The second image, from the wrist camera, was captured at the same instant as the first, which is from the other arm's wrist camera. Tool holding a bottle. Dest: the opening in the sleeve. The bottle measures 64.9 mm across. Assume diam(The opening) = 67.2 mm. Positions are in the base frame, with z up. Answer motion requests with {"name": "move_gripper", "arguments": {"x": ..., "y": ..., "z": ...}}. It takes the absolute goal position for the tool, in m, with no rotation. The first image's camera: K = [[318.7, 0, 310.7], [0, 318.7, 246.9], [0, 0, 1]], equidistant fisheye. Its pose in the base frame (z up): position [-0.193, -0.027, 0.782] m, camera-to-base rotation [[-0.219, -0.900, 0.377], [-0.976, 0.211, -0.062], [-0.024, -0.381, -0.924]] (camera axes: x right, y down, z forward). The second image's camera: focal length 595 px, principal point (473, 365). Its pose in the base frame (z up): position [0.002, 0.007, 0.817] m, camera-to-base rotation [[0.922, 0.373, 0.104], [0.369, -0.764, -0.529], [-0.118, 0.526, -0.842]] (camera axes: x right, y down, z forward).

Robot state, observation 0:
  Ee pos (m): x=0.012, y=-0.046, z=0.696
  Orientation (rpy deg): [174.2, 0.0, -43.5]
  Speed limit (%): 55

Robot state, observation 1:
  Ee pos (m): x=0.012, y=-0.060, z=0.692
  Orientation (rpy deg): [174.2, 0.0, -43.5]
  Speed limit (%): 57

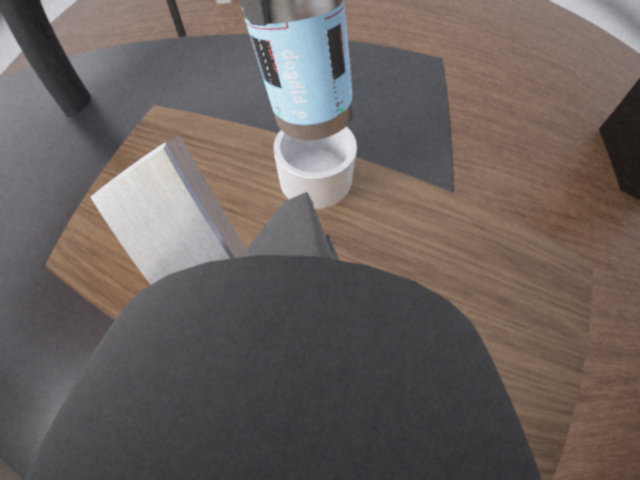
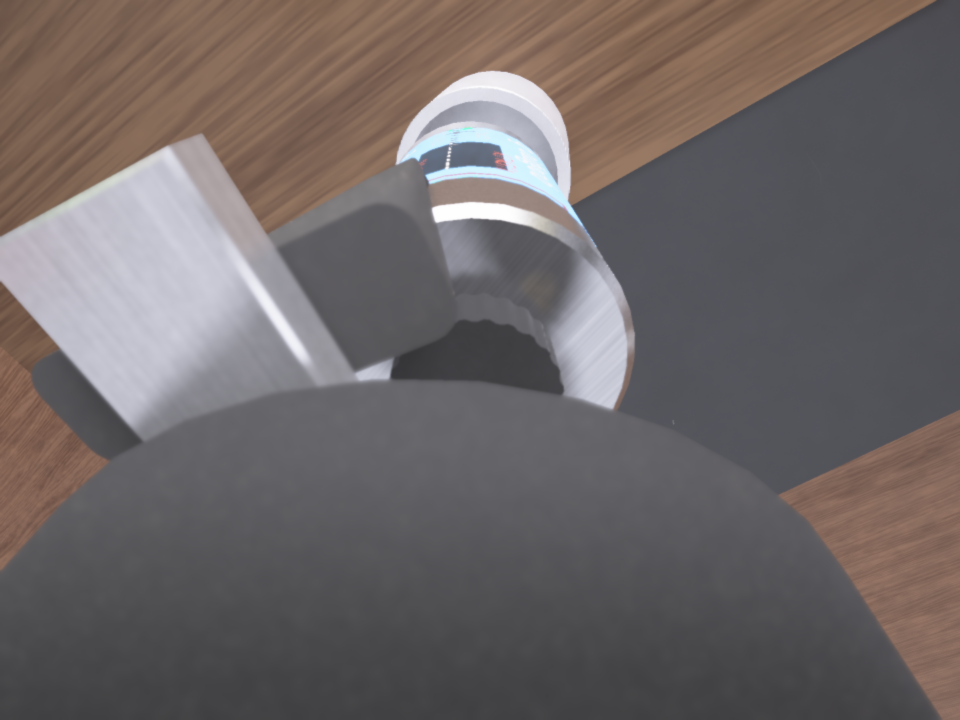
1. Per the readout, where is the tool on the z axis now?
0.692 m
